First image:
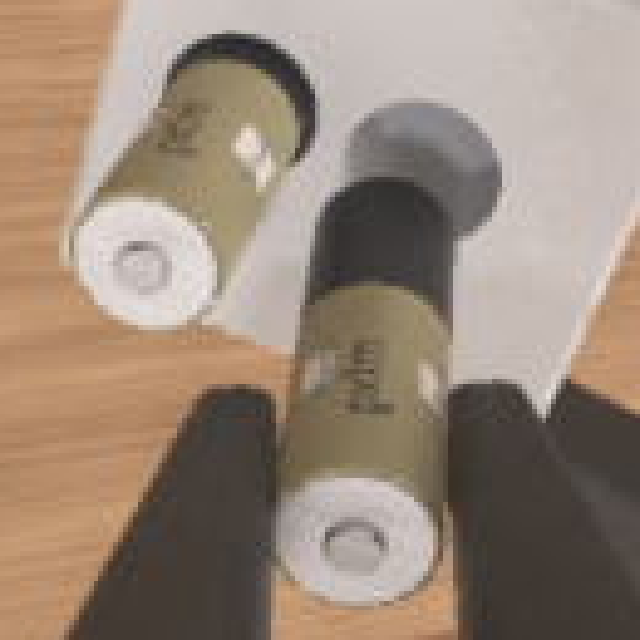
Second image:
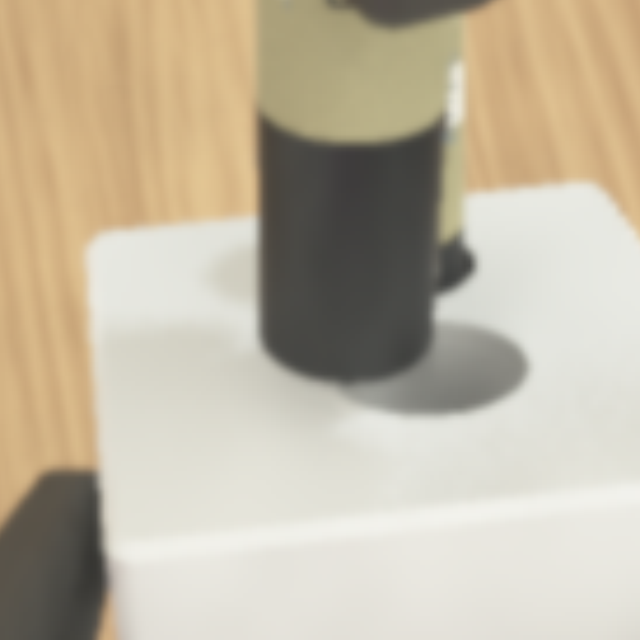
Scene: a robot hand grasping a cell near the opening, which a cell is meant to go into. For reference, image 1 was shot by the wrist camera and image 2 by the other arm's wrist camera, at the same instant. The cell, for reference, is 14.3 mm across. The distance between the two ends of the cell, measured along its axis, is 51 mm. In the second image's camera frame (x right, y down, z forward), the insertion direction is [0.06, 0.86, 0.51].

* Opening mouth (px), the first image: (420, 175)
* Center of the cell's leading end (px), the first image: (384, 237)
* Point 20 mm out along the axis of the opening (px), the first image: (382, 272)
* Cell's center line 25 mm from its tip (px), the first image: (371, 370)
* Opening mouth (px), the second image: (427, 366)
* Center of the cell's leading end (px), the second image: (345, 335)
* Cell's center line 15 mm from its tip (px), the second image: (349, 171)
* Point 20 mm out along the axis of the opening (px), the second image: (423, 132)
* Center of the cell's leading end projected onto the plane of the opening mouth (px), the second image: (346, 368)
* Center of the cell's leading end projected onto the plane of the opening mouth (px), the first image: (389, 223)

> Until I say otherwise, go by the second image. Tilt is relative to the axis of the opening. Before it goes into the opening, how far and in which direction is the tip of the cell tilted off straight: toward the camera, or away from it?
8° away from the camera

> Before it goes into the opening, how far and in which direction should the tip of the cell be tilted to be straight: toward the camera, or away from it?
8° toward the camera

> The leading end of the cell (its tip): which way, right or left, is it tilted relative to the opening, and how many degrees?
Left, 4°

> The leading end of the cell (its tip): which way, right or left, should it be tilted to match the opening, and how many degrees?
Right, 4°
